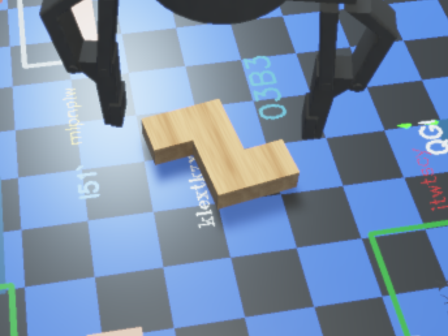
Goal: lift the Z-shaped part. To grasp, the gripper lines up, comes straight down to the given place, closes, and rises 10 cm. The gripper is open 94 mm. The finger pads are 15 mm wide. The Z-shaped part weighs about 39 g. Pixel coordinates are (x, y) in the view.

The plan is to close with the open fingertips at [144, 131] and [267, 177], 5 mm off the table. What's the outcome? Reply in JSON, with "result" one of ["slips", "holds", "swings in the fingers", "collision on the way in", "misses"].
{"result": "collision on the way in"}
